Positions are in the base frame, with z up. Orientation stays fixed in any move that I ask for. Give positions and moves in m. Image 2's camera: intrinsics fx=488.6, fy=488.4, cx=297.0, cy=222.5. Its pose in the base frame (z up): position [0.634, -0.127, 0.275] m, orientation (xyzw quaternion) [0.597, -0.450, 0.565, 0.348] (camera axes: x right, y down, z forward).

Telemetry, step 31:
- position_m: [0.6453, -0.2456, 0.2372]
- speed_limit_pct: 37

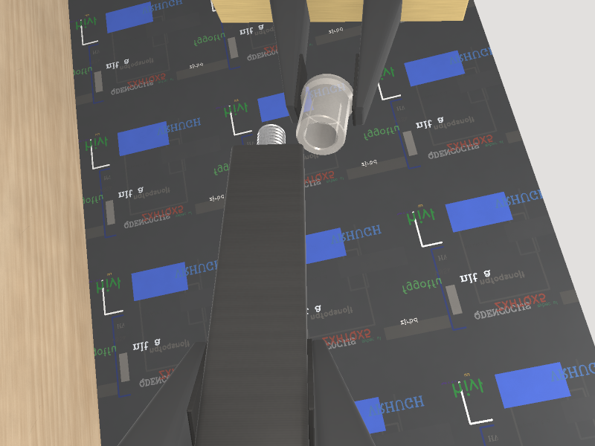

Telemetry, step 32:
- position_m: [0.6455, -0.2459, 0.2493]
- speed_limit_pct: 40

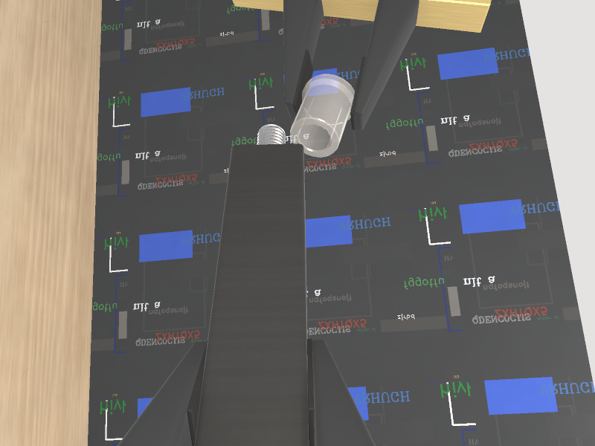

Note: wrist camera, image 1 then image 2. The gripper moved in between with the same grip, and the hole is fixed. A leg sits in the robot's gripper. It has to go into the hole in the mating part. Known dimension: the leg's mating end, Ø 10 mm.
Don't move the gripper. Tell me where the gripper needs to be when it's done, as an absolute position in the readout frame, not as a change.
[0.6455, -0.2459, 0.2493]
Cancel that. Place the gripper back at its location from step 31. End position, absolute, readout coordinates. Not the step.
[0.6453, -0.2456, 0.2372]
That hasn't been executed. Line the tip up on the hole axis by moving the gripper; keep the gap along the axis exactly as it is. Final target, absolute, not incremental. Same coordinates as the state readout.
[0.6412, -0.2463, 0.2636]
